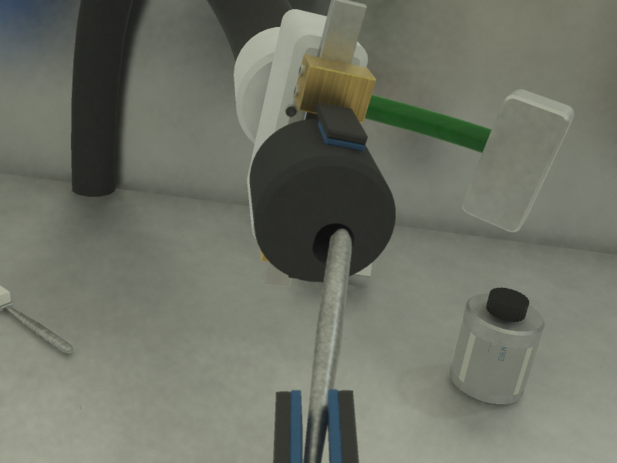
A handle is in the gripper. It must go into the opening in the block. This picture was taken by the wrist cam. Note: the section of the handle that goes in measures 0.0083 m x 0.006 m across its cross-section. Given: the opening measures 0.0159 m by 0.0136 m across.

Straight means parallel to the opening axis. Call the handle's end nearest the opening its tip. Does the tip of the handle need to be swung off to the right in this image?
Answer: No.

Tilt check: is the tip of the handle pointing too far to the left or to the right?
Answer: right

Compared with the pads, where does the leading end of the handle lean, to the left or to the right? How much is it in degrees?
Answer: Right, 7°

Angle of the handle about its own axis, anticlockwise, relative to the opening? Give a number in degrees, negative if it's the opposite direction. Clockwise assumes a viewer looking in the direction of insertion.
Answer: 20

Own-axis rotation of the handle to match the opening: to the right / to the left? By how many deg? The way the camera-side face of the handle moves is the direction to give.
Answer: Right, 20°

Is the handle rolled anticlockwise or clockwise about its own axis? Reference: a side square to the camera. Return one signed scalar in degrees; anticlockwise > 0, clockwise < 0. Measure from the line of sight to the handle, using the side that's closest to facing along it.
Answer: 10

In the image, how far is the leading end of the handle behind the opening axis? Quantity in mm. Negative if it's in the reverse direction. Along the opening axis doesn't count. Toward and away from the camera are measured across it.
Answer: -16.8

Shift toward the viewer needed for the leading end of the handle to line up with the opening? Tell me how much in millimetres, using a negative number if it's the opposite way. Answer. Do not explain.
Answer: -16.8

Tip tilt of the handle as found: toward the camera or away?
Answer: As found, the tip is tilted 3° toward the camera.

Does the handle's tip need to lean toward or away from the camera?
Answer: It needs to lean away from the camera.

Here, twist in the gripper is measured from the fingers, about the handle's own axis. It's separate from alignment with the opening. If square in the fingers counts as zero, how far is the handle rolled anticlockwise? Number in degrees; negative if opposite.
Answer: 5
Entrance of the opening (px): [333, 244]
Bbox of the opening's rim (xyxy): [312, 223, 354, 264]
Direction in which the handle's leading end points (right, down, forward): [0.12, -0.58, 0.81]

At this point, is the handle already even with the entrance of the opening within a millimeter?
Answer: No
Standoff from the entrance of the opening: 24.4 mm
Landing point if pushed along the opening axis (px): [329, 198]
